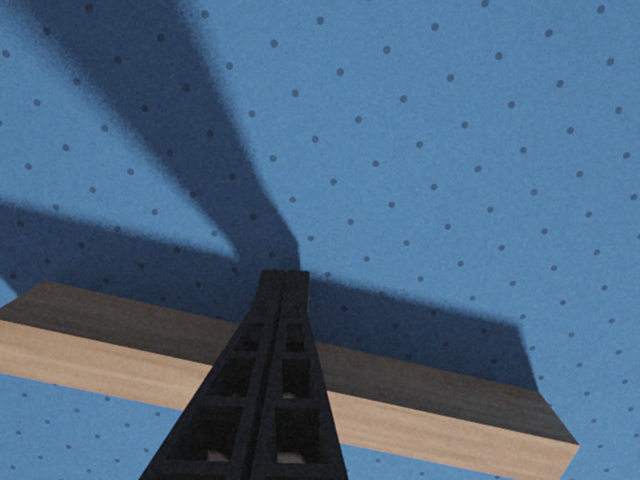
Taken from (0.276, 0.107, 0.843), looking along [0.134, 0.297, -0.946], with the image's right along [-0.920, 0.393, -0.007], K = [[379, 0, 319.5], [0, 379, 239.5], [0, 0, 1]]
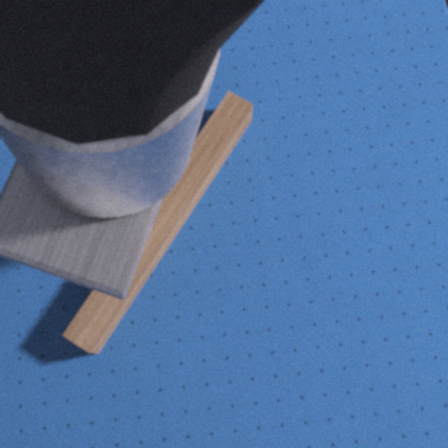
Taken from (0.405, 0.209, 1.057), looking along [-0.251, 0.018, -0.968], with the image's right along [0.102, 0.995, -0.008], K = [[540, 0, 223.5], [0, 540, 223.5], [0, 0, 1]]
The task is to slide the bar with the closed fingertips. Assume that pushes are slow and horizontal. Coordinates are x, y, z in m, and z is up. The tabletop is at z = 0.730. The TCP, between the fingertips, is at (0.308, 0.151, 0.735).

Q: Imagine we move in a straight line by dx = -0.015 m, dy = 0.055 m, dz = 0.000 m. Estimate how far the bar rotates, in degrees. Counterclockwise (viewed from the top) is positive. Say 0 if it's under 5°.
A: -10
